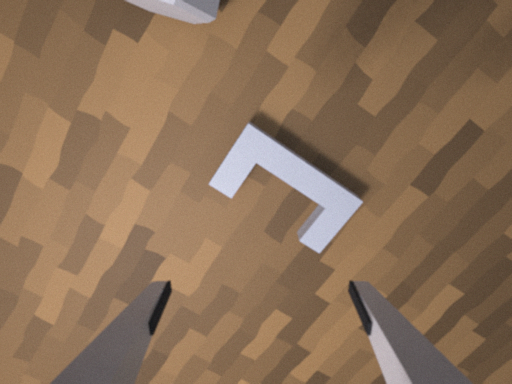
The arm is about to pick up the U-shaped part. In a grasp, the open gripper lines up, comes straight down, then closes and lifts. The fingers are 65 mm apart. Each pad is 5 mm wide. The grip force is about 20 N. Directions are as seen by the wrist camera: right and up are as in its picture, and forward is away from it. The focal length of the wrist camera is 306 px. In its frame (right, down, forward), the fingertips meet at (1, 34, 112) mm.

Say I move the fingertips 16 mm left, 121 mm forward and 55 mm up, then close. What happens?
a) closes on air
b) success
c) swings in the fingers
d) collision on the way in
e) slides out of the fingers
d

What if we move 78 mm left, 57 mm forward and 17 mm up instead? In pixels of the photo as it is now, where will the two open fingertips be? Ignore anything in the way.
(58, 223) and (175, 223)

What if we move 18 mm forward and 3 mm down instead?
(183, 279) and (335, 279)

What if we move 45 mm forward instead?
(195, 259) and (321, 258)

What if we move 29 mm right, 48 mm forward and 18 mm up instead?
(251, 223) and (374, 222)

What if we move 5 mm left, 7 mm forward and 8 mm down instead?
(164, 301) and (331, 301)

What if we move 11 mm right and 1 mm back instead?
(200, 286) and (379, 286)

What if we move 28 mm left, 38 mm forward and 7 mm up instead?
(135, 247) and (267, 247)
